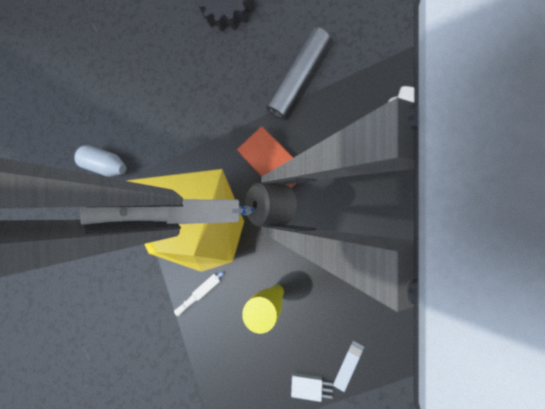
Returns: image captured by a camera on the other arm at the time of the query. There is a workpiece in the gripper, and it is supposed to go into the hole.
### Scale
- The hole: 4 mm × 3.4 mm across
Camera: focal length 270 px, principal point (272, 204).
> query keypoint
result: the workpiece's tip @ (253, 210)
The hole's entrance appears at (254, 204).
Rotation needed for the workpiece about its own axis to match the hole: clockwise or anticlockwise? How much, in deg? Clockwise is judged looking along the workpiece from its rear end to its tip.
Unclear from this view: somewhere between 11 degrees clockwise and 40 degrees anticlockwise. I'd look again from closer, or from another side.
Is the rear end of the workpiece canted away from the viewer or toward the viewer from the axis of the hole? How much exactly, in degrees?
0 degrees
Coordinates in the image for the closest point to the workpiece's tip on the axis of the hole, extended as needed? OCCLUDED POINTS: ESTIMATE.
(252, 204)
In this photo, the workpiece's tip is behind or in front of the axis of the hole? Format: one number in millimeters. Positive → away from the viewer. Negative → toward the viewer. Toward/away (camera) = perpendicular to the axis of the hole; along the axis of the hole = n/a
-0.6
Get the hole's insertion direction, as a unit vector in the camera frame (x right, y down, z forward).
[0.80, 0.00, 0.59]
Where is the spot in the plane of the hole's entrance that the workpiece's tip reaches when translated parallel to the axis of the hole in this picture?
(255, 210)
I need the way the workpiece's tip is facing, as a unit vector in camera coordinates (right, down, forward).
[0.80, 0.00, 0.59]
